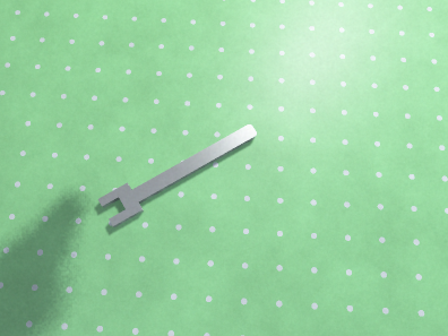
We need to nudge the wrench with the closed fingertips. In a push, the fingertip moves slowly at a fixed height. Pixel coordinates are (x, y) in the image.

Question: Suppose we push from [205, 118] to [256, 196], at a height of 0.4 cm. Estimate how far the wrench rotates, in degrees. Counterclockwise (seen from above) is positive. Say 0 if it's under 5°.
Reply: -41
